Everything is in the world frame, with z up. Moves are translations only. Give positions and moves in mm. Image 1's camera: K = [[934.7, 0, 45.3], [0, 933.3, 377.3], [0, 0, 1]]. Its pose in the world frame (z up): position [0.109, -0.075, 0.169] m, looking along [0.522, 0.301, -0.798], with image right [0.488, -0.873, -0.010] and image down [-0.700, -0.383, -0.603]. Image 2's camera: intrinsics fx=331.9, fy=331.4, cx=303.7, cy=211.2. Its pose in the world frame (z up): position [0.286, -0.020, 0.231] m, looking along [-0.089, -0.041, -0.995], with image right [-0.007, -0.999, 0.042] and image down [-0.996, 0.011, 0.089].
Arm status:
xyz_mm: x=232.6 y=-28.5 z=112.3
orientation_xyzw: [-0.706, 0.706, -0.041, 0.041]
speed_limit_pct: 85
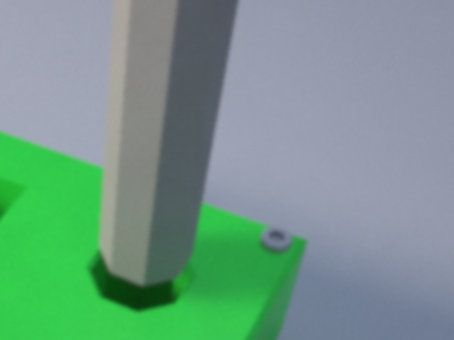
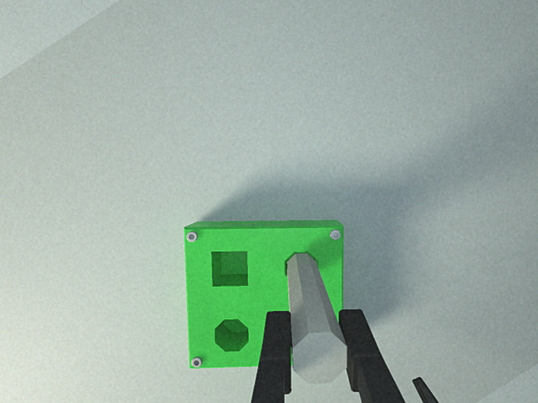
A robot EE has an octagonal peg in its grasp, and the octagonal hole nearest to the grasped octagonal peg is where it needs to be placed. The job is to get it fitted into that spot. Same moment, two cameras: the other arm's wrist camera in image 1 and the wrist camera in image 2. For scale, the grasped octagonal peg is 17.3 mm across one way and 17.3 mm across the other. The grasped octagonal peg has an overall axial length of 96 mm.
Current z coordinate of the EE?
112.3 mm
